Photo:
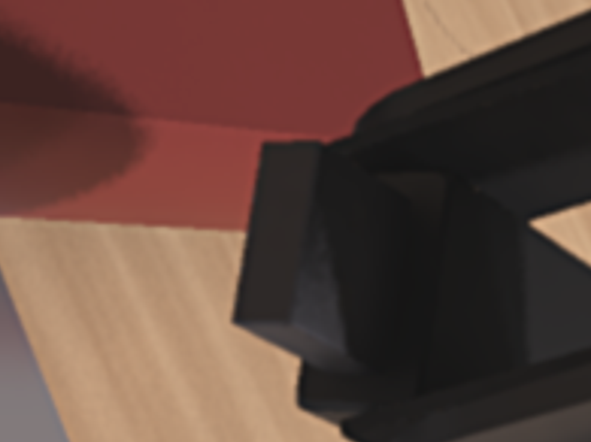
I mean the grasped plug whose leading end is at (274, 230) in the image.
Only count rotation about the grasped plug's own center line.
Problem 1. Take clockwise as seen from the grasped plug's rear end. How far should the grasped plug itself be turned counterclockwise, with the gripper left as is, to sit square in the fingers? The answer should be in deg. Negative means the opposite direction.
-17
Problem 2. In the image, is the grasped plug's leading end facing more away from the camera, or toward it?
toward
